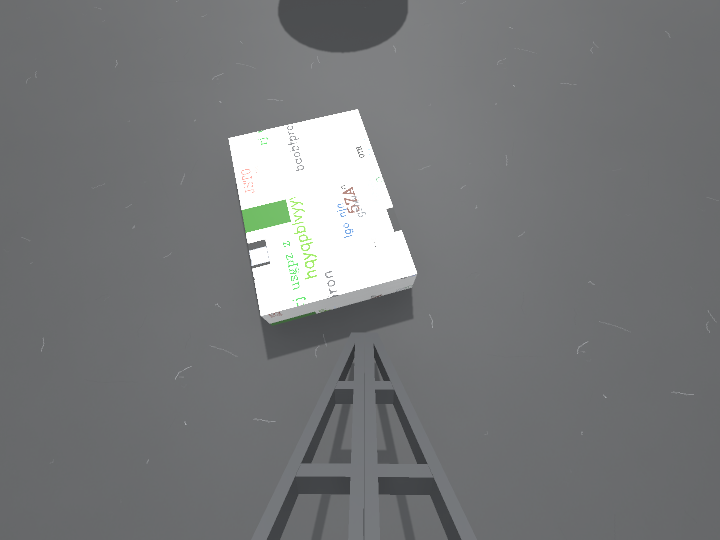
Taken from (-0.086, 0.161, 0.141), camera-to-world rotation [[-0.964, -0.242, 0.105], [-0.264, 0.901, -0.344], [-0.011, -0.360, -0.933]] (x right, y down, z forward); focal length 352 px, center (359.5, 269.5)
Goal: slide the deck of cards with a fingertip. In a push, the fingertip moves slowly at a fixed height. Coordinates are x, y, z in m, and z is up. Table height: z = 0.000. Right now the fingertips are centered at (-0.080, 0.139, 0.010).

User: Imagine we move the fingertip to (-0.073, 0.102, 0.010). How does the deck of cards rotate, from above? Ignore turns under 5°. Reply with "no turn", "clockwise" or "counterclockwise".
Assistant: counterclockwise

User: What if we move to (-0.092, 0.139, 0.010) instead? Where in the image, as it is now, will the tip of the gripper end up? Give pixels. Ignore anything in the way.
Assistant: (397, 347)
